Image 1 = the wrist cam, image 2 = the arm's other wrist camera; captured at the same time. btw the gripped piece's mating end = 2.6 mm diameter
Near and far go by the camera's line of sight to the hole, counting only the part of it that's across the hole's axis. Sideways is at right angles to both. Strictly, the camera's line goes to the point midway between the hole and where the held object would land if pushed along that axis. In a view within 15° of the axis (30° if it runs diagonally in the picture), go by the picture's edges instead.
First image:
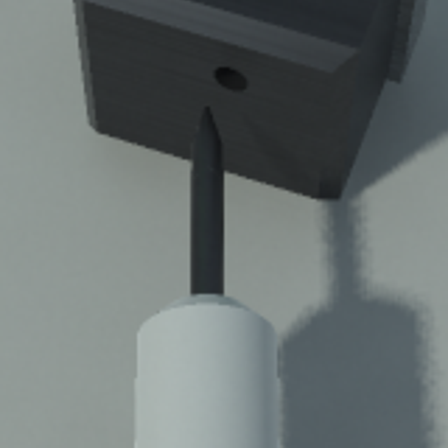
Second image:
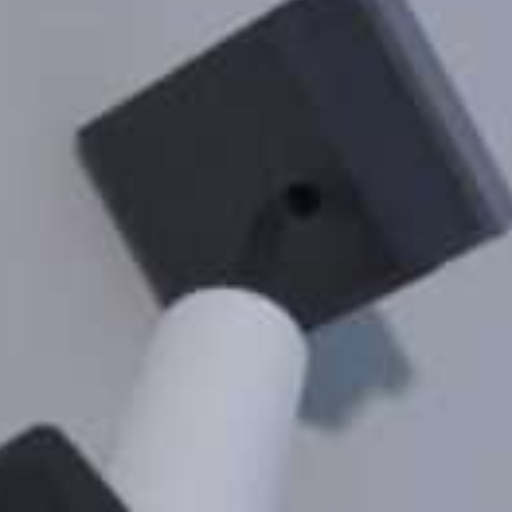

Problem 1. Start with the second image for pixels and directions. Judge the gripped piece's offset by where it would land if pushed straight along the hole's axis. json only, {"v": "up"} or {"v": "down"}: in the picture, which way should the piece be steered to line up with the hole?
{"v": "down"}
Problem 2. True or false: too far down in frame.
False
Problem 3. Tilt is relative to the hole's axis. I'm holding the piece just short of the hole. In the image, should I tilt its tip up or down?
Down
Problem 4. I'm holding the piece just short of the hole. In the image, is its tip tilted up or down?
Up
